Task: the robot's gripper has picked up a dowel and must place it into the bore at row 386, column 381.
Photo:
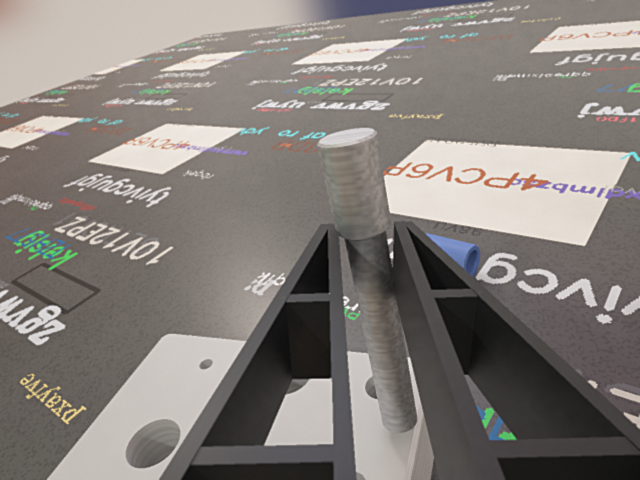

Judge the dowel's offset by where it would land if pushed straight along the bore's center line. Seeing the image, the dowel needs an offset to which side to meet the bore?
The left

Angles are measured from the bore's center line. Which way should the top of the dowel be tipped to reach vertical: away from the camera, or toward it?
toward

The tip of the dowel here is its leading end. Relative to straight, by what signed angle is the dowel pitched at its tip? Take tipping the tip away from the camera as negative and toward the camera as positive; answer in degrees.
+7°

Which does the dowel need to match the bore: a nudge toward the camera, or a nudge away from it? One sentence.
It needs a nudge away from the camera.
